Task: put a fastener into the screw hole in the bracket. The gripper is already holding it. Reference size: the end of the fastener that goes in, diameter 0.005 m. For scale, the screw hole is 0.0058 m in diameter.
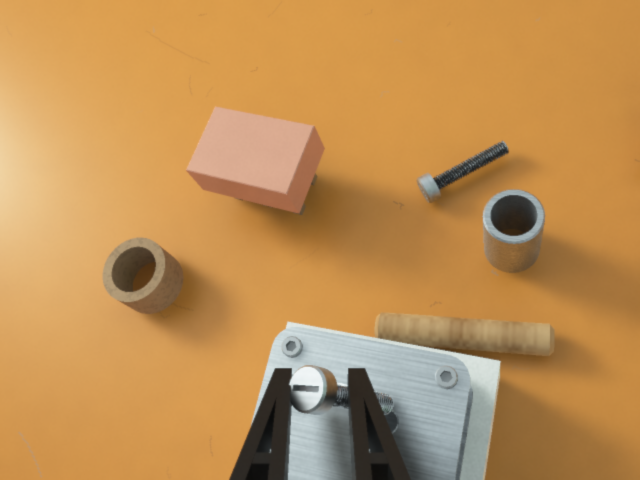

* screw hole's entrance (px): [384, 421]
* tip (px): [384, 404]
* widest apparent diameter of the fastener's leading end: 21 px
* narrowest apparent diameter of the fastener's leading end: 18 px
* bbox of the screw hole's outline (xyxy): [372, 408, 397, 433]
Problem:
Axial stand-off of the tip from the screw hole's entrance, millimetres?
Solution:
Unclear when looking along the axis: about 0 to 12 mm. A look from the side would settle it.
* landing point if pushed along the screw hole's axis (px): [386, 405]
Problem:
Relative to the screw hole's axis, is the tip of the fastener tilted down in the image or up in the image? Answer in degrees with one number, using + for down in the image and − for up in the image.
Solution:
-1
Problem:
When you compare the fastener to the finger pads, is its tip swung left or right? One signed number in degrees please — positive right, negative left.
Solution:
36
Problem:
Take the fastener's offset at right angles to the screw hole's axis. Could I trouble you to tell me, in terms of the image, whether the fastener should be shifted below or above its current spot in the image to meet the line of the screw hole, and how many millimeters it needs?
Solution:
Below, 3.6 mm
